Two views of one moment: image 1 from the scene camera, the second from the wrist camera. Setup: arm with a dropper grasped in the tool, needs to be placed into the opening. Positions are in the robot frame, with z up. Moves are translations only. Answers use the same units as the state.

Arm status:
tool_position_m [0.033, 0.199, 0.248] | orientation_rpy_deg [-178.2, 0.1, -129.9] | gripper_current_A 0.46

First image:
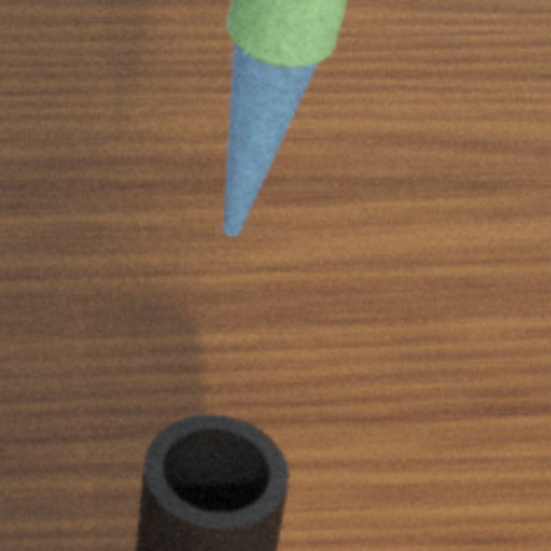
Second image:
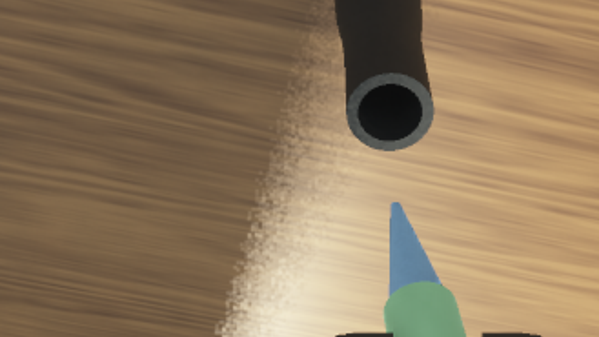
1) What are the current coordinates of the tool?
[0.033, 0.199, 0.248]
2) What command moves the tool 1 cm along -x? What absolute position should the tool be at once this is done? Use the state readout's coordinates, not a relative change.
[0.023, 0.199, 0.248]
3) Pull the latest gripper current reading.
0.46 A
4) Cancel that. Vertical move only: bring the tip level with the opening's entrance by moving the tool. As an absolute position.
[0.033, 0.199, 0.212]
